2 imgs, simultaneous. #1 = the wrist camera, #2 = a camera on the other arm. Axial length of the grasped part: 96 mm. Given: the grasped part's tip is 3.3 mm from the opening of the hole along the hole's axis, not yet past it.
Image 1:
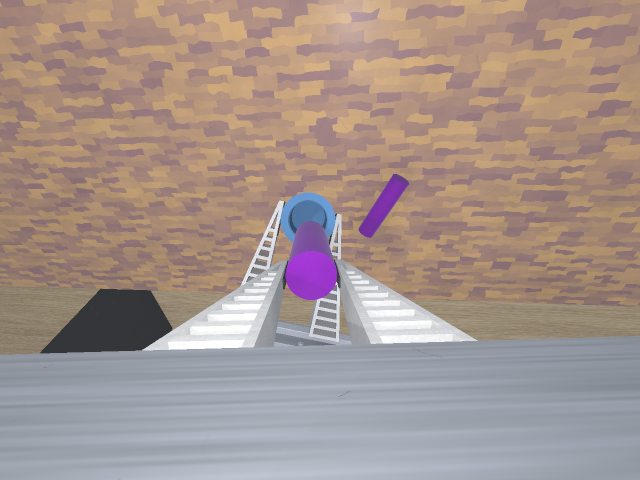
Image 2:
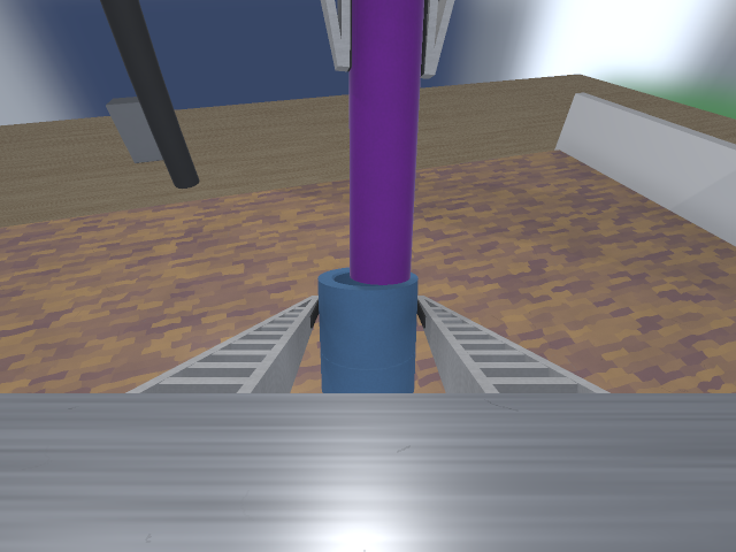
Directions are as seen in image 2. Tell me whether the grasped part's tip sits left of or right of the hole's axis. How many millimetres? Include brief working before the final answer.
Tip at (380, 275), hole at (368, 276)
Gap along the axis ≈ 3.3 mm
Pushed straight in, it lands at (379, 283)
Its miss has a component of 12.0 px right
Scale that way ≈ 2.32 px/mm
Offset = 12.0 / 2.32 = 5.2 mm
So: 5.2 mm right
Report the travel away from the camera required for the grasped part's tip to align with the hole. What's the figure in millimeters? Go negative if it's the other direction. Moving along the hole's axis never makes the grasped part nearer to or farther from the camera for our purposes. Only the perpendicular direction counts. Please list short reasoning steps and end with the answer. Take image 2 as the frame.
Tip at (380, 275), hole at (368, 276)
Gap along the axis ≈ 3.3 mm
Pushed straight in, it lands at (379, 283)
Its miss has a component of 6.7 px towards the camera
Scale that way ≈ 0.57 px/mm
Offset = 6.7 / 0.57 = 11.8 mm
So: 11.8
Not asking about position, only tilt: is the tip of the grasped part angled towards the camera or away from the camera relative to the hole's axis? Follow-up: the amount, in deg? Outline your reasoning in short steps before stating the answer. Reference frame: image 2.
If it were straight, the grasped part would be seen about 77° from end-on
It's seen about 74° from end-on
Its rear end leans 77 - 74 = 3° towards the camera, so its tip points away from the camera
So: 3° away
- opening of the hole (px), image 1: (308, 220)
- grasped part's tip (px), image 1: (310, 236)
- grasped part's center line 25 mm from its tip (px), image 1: (310, 243)
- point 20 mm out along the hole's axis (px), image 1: (307, 222)
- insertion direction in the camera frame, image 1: [-0.03, -0.16, 0.99]
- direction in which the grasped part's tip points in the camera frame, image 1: [-0.03, -0.21, 0.98]
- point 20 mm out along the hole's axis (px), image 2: (368, 231)
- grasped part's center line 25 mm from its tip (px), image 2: (381, 214)
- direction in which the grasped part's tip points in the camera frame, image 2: [-0.01, 0.96, 0.28]
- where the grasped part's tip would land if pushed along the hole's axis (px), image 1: (310, 235)
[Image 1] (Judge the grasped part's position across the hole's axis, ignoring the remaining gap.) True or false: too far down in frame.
True
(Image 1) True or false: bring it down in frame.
False
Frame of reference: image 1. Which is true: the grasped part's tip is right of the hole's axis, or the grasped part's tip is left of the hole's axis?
right
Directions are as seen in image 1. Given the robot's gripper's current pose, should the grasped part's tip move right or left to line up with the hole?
left
